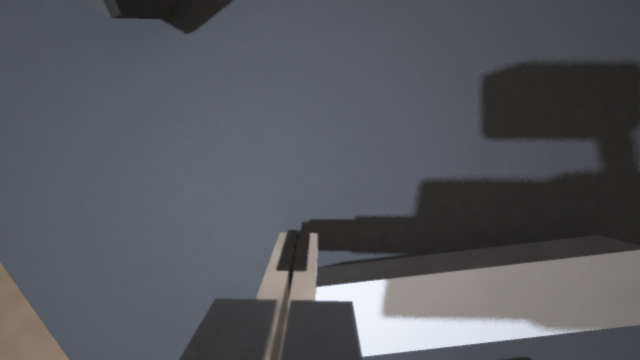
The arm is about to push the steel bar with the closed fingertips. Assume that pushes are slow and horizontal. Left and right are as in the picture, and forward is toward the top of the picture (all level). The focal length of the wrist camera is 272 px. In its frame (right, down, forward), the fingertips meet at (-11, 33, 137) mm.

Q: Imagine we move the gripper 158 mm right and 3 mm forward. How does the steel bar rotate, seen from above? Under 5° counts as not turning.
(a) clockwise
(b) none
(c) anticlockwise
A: b

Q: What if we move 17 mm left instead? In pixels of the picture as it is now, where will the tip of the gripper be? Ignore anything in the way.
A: (265, 245)
